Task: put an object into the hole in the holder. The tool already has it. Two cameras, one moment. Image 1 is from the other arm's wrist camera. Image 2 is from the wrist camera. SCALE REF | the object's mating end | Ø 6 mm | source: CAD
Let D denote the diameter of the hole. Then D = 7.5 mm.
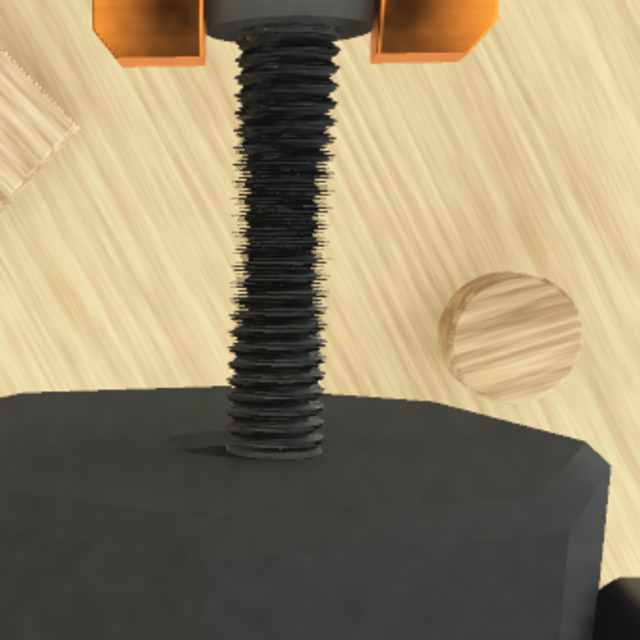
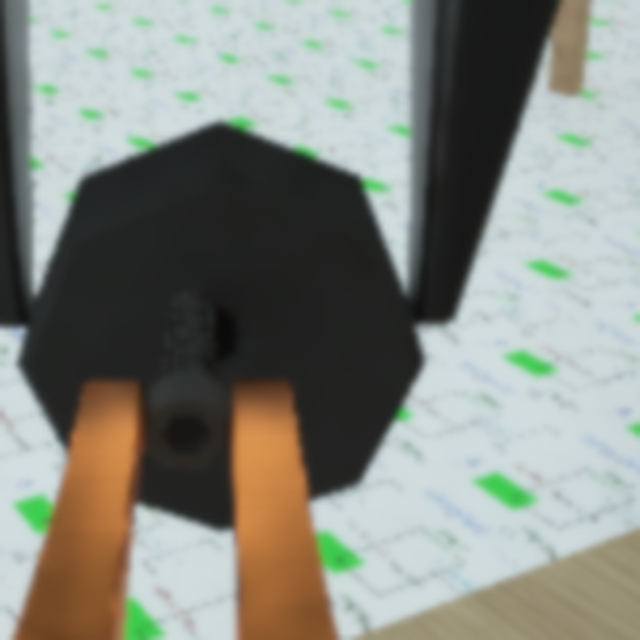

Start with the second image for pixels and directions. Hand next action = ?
Move the object 2.2 mm right and 3.4 mm farther from the camera. Then push it straight in.
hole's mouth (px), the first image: (238, 443)
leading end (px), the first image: (273, 452)
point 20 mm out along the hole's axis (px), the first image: (248, 117)
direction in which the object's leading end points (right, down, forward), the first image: [0.00, 0.98, 0.20]
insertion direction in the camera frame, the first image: [0.00, 0.98, 0.20]
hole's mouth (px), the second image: (209, 339)
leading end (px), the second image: (192, 314)
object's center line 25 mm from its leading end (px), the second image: (187, 415)
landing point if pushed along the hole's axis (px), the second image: (192, 313)
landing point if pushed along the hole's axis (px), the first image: (273, 454)

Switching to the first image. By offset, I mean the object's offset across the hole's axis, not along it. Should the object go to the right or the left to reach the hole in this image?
The left

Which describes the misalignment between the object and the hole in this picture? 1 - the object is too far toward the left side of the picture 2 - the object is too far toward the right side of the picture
2
